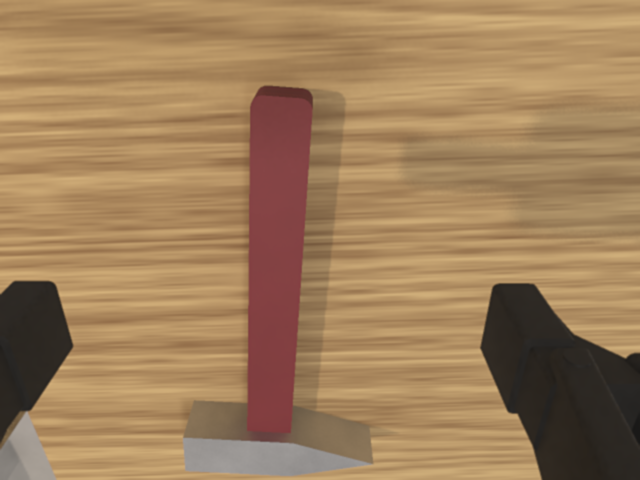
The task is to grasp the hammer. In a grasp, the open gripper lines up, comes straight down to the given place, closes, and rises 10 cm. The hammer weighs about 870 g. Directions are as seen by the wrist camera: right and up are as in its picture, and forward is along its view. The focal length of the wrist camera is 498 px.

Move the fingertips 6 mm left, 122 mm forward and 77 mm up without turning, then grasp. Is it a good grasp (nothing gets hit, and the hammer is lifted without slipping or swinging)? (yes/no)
no

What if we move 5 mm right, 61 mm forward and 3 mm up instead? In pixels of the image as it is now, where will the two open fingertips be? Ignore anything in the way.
(167, 282) and (443, 284)

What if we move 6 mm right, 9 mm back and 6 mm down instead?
(73, 351) and (527, 353)

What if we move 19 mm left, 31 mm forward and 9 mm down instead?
(55, 330) and (388, 331)

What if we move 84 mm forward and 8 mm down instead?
(171, 303) and (416, 304)
